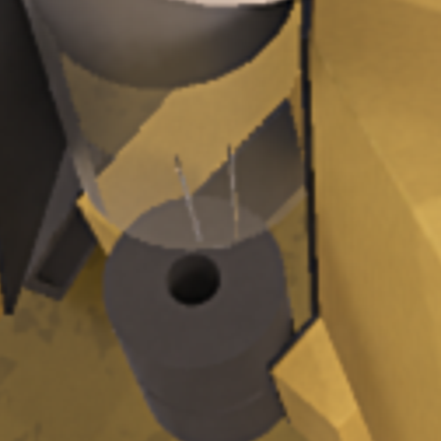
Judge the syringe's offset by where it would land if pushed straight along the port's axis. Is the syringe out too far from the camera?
No
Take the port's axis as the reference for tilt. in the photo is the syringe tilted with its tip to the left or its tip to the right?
left
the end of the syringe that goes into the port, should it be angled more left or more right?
right
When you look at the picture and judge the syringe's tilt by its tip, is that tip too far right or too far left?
The tip is too far left.
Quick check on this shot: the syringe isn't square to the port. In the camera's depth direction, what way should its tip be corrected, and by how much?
Away from the camera, 6.1°
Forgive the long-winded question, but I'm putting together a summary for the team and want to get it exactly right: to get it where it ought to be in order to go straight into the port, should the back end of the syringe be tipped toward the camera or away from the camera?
Toward
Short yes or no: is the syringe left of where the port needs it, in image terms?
No
